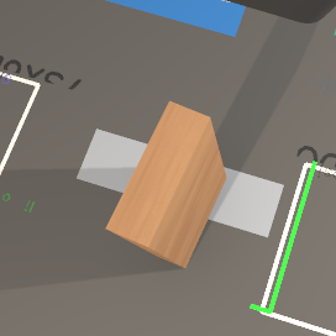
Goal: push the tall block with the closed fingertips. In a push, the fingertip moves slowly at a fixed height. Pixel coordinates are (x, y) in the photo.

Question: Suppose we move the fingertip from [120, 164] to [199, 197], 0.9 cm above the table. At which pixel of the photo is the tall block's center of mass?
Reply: [178, 198]

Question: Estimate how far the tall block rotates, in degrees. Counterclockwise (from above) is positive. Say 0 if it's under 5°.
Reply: -16
